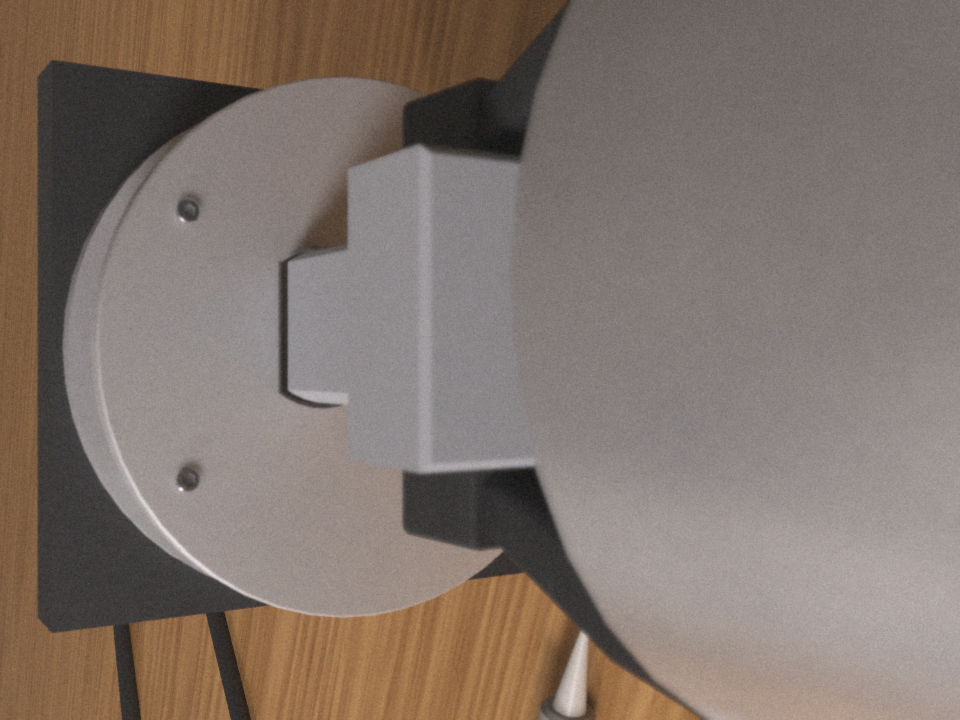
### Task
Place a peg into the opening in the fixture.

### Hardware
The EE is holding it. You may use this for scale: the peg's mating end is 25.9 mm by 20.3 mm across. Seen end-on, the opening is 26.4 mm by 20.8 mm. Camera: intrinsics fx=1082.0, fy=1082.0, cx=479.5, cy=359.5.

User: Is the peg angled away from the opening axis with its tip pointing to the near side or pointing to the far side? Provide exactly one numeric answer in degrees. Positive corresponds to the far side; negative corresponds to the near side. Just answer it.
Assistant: 0
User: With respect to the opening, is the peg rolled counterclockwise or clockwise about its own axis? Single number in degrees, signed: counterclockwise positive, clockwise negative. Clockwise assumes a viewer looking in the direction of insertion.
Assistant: 0
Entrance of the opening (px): (324, 326)
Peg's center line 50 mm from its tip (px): (488, 316)
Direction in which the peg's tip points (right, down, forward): [-0.53, 0.00, 0.85]
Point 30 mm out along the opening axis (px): (408, 321)
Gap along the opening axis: 1.6 mm
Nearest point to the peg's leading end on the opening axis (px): (328, 326)
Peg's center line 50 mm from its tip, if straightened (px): (488, 316)
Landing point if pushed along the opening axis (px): (324, 326)
